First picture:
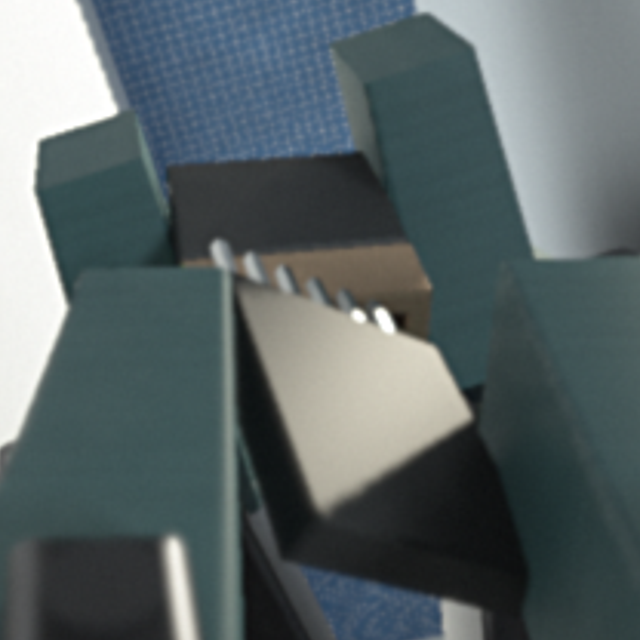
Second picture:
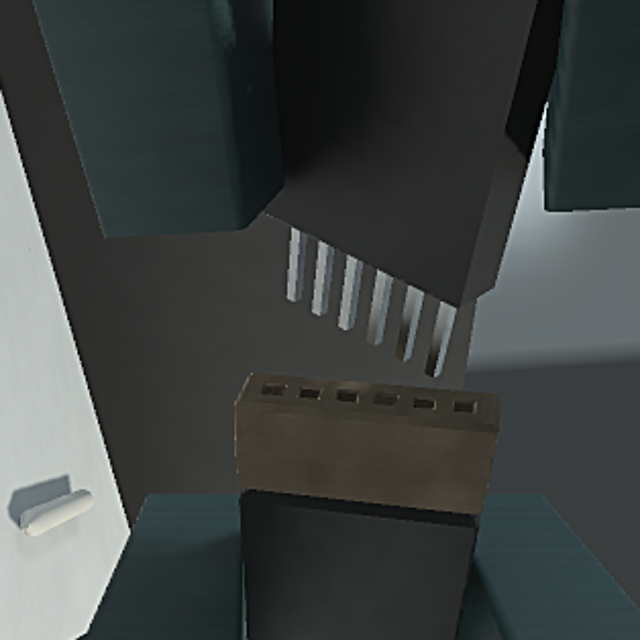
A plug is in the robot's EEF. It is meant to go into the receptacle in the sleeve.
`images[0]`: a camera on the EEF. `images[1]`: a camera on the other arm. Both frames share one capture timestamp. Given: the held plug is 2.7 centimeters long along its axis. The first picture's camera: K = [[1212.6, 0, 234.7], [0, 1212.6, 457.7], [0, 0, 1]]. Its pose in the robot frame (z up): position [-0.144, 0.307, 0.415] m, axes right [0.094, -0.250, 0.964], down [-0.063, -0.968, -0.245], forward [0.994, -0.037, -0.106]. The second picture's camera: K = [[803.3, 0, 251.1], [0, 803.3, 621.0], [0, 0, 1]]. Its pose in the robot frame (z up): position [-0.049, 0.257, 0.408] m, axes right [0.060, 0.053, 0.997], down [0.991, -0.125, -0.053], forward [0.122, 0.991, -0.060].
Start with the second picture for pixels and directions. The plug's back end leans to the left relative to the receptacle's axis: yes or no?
No

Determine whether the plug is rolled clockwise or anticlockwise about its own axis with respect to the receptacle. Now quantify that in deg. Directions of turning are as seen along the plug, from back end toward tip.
Clockwise, 32°

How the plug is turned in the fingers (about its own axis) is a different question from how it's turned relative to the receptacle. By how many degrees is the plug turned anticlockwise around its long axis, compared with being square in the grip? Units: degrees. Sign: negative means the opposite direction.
-32

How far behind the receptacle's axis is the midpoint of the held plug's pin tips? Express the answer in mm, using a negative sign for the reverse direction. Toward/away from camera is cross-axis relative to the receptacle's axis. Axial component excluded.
6

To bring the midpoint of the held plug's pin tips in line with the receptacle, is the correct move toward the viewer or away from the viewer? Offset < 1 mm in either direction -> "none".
Toward

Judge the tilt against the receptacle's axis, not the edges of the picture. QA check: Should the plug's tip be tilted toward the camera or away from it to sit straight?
The tip should be tilted 5° toward the camera.

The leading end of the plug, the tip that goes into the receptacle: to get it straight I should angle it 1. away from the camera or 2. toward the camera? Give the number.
2

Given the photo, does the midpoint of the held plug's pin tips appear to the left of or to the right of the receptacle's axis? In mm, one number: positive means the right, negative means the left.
-1

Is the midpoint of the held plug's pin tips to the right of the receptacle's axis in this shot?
No
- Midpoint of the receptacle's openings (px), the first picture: [312, 329]
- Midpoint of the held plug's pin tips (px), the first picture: [298, 276]
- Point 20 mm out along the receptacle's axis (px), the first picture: [369, 515]
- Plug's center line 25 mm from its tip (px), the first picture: [417, 548]
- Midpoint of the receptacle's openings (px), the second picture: [366, 397]
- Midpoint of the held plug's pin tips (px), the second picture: [359, 334]
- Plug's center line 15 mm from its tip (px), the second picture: [397, 88]
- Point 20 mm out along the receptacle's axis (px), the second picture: [391, 26]
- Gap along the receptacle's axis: 2 mm
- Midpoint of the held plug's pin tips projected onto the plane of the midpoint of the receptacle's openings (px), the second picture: [358, 357]
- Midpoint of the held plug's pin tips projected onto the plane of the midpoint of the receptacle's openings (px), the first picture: [294, 263]

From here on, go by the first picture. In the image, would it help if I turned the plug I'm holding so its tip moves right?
Yes

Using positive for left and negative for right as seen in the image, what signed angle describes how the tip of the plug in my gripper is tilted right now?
4°
